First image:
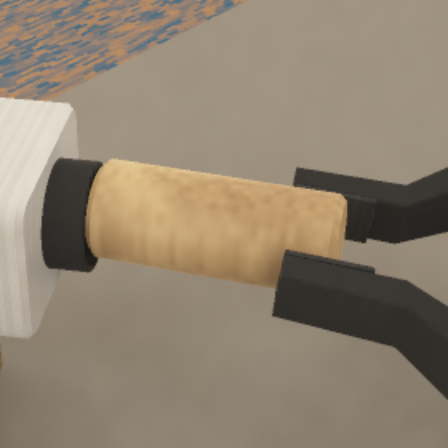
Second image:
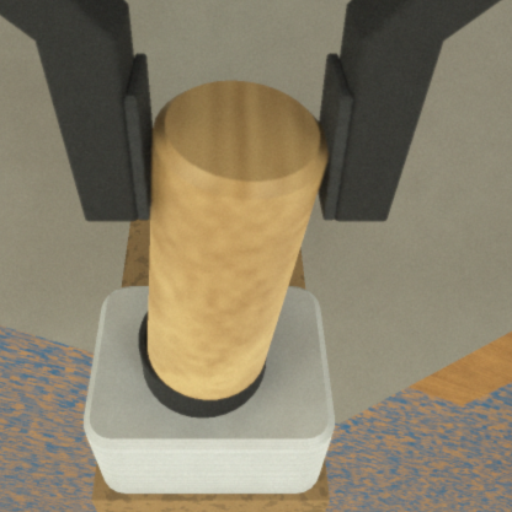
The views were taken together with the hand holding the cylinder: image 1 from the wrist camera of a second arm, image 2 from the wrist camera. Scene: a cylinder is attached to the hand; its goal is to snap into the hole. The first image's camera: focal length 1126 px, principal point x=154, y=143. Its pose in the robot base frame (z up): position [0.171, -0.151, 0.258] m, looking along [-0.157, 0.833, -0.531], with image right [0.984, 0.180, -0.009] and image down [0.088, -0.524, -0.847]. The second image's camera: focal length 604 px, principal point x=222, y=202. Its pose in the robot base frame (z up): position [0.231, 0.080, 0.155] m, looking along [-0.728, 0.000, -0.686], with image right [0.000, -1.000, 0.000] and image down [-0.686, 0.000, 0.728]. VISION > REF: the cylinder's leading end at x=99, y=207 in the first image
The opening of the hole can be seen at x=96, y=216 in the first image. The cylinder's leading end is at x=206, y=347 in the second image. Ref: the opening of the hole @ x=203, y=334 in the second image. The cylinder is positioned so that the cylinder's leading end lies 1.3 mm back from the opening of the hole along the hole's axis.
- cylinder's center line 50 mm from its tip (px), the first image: x=288, y=238
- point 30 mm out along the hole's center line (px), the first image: x=208, y=228
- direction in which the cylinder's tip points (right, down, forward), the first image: [-0.96, -0.14, 0.24]
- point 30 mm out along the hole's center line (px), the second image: x=199, y=251
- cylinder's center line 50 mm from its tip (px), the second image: x=232, y=189
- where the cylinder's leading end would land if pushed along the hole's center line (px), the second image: x=206, y=350
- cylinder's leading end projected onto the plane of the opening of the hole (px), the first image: x=94, y=206
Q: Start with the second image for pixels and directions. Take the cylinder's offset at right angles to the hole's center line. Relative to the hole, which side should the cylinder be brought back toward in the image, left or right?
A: Left
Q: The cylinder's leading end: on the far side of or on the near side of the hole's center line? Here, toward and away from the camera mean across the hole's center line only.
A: near side
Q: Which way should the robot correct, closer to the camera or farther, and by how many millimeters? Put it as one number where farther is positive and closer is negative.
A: +4.0 mm
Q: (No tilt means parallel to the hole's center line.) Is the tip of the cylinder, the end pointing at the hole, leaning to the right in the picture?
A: No
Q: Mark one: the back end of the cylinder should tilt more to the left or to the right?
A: left
